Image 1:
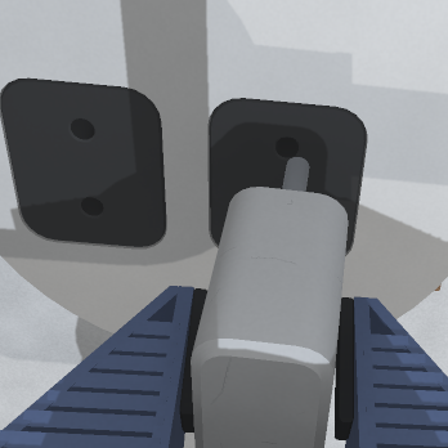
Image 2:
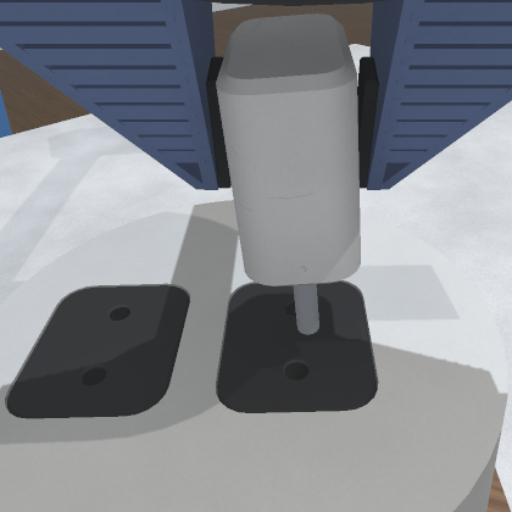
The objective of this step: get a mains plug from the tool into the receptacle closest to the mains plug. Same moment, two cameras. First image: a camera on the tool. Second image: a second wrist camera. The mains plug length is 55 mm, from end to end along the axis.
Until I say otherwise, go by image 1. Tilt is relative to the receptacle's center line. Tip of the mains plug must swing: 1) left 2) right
1
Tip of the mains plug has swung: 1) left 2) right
2
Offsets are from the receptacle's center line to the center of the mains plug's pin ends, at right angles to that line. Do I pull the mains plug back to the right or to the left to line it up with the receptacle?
left
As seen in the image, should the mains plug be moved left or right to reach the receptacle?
Left
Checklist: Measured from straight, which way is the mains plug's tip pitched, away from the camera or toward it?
The tip is pitched 3.8° toward the camera.
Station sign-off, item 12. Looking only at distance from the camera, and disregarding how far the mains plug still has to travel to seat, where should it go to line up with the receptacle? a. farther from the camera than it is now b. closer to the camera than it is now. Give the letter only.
a
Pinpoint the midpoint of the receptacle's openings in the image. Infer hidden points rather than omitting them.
(284, 187)
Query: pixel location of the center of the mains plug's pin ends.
(295, 203)
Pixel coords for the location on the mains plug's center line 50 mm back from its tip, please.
(263, 400)
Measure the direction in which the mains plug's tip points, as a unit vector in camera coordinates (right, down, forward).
[0.07, -0.71, 0.70]
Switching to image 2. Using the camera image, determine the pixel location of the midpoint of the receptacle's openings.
(296, 336)
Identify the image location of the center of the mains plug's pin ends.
(307, 295)
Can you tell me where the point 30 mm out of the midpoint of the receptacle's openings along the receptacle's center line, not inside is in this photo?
(291, 217)
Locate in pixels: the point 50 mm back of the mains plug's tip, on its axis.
(288, 73)
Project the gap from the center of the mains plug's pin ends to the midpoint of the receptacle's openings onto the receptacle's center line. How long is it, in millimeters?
9.0 mm
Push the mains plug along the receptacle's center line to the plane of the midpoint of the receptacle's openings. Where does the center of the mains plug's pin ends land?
(308, 327)
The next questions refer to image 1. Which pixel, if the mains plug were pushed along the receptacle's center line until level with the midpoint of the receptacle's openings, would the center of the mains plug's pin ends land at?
(297, 178)
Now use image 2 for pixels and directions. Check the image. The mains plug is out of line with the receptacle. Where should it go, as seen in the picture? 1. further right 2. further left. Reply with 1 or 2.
2
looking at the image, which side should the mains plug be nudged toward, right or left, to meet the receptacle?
left
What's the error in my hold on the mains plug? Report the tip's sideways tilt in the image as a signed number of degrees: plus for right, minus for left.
2.5°
